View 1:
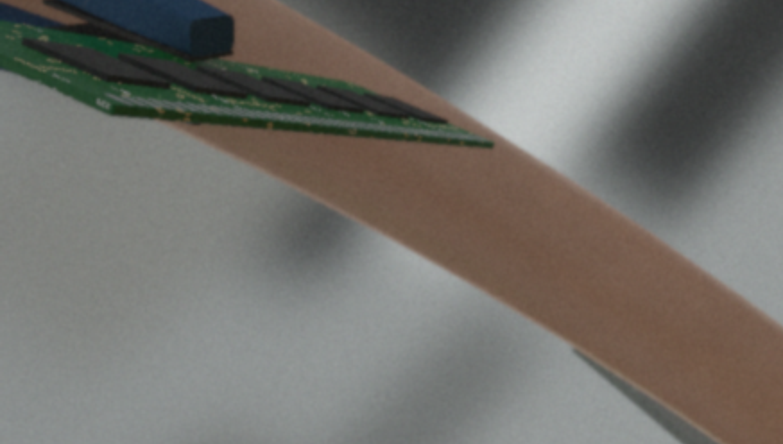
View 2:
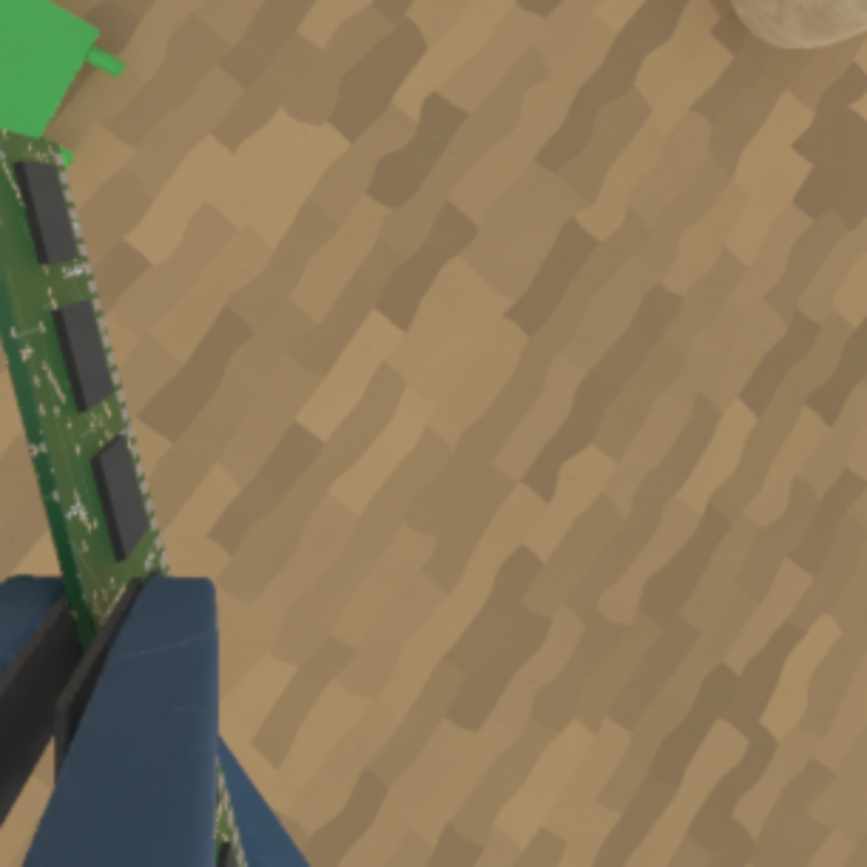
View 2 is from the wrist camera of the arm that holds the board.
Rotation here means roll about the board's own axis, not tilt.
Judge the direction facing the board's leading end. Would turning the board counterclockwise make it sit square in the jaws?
yes

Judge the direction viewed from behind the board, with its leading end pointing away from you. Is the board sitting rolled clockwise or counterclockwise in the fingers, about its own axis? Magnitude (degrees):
counterclockwise, 16°

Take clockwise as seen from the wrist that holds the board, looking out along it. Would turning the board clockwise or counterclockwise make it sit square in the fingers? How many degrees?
clockwise, 16°

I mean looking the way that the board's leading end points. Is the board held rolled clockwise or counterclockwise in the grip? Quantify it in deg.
counterclockwise, 16°

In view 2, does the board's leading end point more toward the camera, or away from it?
away
